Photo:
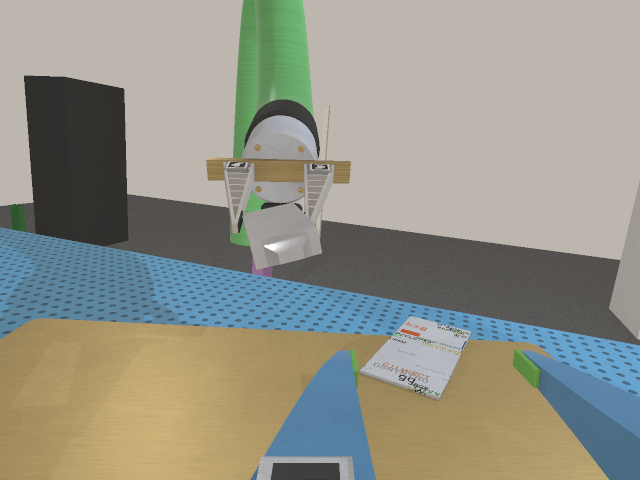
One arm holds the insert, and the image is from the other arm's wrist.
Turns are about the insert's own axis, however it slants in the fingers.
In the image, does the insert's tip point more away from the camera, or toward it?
Toward
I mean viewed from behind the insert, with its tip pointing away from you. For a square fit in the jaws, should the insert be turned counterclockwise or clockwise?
Counterclockwise
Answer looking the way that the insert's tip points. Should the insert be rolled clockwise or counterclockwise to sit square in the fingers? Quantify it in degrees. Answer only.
13° counterclockwise
